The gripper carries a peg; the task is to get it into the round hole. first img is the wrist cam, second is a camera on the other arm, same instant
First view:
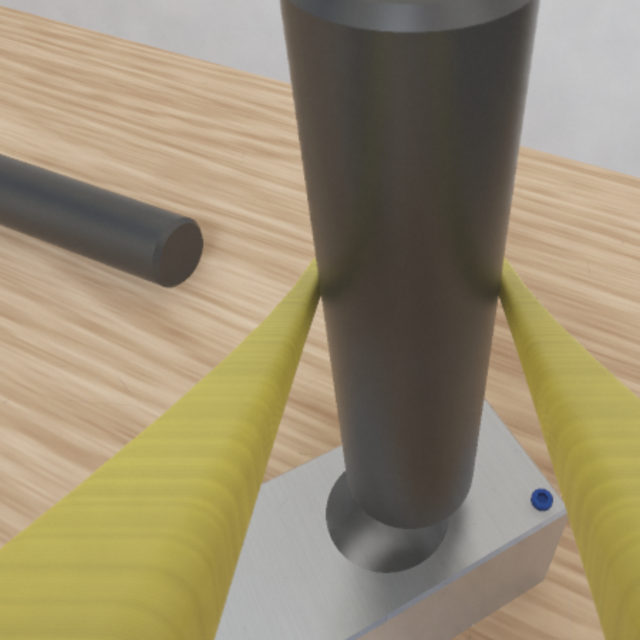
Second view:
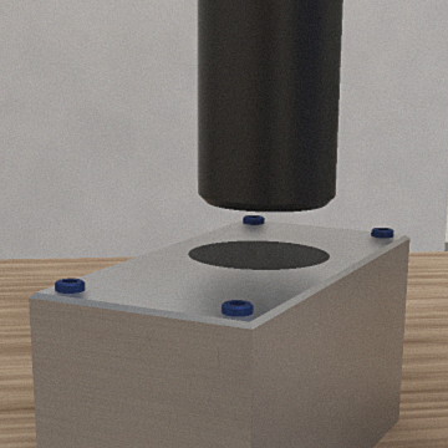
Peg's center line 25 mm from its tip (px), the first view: (409, 416)
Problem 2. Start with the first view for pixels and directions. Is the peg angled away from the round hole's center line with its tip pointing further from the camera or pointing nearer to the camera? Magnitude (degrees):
0°
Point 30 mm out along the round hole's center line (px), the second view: (261, 117)
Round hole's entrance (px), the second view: (259, 254)
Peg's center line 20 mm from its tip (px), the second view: (268, 112)
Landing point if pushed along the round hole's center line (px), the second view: (265, 248)
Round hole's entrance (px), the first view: (388, 509)
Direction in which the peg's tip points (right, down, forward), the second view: [-0.02, 0.95, 0.31]
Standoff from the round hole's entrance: 10.5 mm
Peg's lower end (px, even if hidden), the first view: (409, 471)
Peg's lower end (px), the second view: (266, 202)
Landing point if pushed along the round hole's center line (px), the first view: (409, 490)
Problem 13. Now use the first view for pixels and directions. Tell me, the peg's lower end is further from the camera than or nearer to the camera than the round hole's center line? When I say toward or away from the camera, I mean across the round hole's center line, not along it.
Further
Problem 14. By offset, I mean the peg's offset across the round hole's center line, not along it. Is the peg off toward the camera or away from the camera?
away from the camera
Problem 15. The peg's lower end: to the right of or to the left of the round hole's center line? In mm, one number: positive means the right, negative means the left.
5.7
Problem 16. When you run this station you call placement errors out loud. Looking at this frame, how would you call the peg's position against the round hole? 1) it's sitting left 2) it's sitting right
2
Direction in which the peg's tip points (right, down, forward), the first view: [0.00, 0.69, 0.72]
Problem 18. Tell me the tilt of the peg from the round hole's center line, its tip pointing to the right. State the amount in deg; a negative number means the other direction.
0
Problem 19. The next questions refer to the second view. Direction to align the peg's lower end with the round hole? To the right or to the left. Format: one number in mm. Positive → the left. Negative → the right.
1.5
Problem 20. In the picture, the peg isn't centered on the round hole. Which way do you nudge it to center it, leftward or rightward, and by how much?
Leftward, 1.5 mm
